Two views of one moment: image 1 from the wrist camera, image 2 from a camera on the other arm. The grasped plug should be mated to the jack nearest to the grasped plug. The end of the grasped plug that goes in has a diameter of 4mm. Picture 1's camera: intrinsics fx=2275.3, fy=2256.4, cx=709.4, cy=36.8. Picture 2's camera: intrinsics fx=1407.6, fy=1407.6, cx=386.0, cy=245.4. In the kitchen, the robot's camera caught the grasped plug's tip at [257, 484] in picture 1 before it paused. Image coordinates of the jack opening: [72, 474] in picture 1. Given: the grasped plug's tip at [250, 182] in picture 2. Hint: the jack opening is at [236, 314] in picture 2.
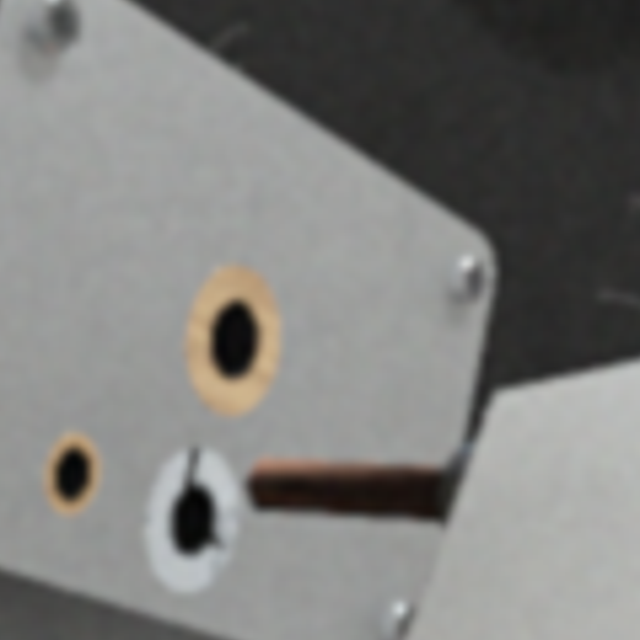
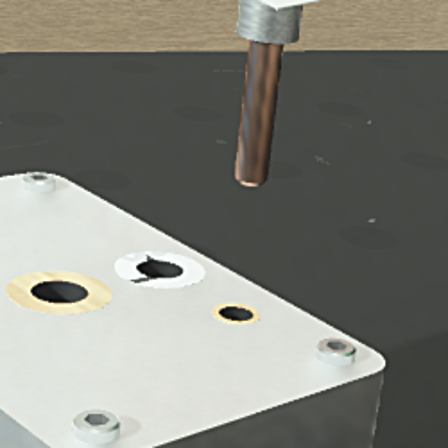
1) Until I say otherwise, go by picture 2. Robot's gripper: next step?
It's lined up and straight, so push it straight in.
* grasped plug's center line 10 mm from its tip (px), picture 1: [371, 490]
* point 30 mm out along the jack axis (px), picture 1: [400, 492]
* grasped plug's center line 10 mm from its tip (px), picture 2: [259, 102]
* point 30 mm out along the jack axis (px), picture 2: [263, 80]
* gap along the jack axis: 17 mm
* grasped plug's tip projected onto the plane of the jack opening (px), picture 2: [235, 313]
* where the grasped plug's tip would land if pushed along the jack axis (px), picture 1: [73, 474]
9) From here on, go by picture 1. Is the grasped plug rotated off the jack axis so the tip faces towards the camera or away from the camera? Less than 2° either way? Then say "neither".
neither
